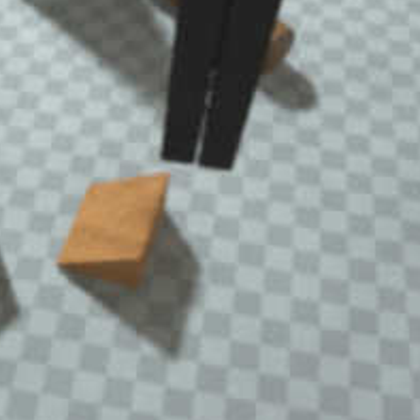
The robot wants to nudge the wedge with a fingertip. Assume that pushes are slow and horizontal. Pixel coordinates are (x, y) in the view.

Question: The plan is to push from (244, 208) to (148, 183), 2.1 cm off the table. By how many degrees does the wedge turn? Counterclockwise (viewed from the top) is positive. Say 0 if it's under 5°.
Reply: 19
